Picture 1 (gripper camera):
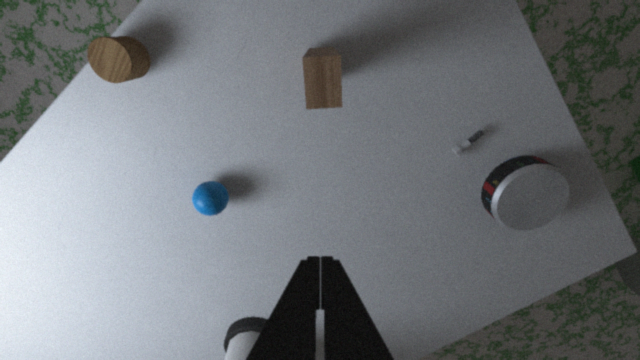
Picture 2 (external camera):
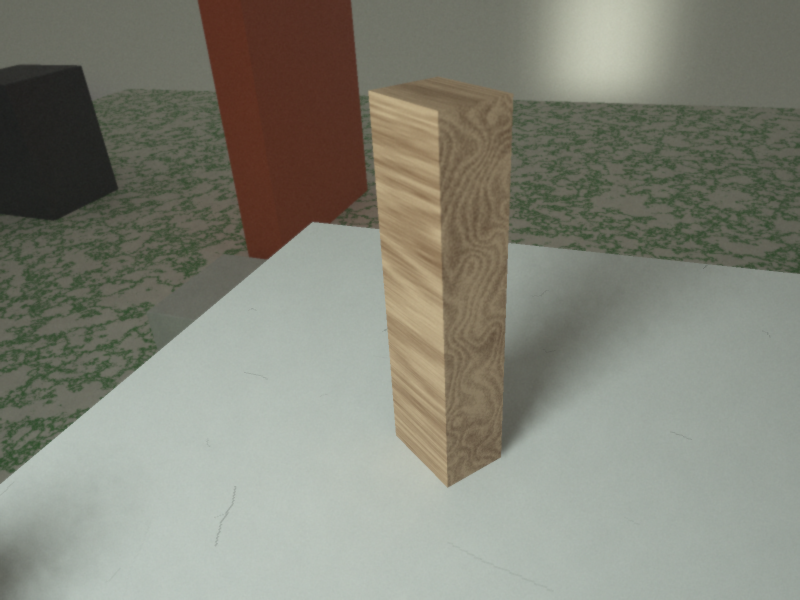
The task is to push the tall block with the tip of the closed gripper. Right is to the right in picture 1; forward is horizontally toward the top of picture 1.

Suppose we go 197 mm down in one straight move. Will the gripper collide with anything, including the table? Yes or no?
No
